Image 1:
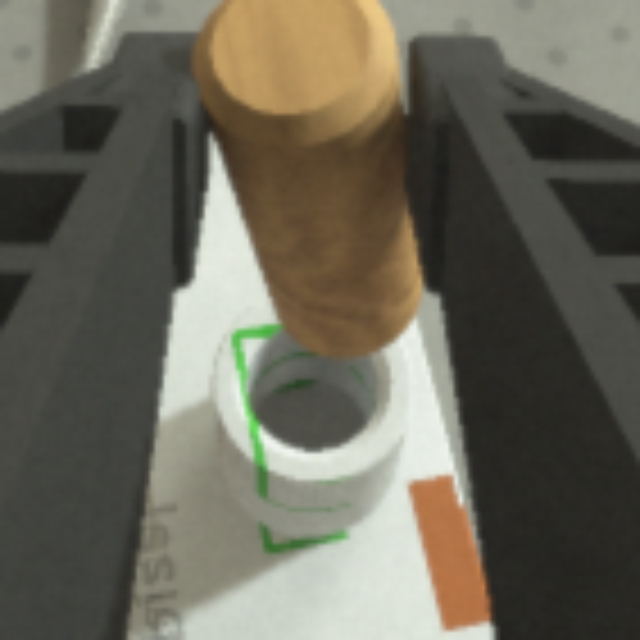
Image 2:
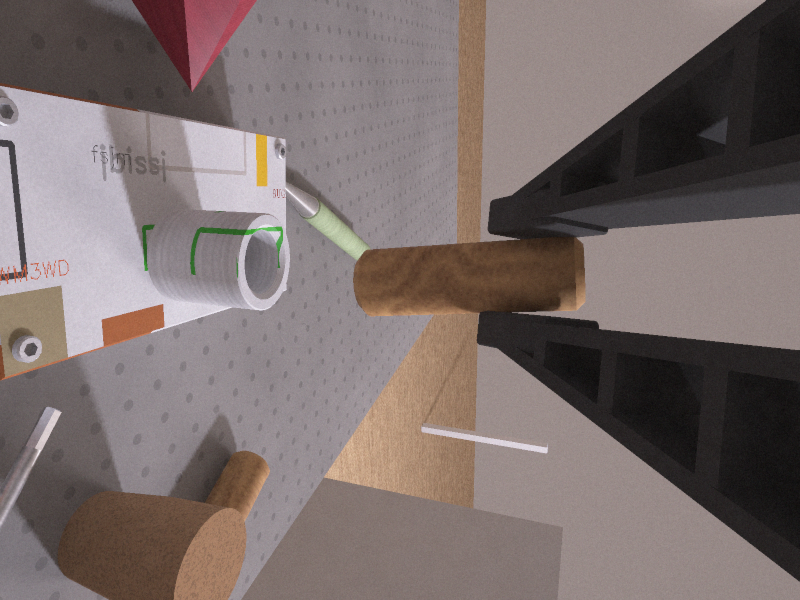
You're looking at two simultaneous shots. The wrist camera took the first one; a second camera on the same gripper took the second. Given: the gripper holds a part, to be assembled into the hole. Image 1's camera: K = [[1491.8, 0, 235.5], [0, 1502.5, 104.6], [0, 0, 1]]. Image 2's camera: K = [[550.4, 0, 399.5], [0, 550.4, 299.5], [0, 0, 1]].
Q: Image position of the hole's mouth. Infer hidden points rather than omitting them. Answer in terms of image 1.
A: (312, 382)

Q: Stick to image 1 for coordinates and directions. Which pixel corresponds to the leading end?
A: (347, 292)

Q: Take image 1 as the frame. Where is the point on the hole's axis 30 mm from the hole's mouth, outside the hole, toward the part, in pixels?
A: (318, 295)

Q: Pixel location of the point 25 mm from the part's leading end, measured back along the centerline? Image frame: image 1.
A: (325, 198)

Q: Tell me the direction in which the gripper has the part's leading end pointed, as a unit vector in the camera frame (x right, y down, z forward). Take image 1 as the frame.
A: [0.15, 0.48, 0.86]

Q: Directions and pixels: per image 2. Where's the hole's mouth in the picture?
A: (266, 262)

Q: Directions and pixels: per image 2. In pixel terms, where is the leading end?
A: (363, 283)

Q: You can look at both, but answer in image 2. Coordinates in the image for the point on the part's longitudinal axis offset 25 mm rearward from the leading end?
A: (457, 278)

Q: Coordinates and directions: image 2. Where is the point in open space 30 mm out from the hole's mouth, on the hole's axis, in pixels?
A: (367, 270)

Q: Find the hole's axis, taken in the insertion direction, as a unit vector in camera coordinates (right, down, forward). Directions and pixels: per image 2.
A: [-0.95, -0.09, 0.30]

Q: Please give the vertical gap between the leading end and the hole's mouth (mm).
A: 28.7

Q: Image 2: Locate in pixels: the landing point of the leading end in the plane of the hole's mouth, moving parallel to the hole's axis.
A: (266, 274)

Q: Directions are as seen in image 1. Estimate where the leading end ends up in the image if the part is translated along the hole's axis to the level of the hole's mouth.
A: (338, 375)

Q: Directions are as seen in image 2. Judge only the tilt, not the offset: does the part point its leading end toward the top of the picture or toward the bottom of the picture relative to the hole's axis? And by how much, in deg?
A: 7° down

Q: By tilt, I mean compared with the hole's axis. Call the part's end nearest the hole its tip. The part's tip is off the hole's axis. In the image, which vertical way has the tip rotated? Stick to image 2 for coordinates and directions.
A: Down
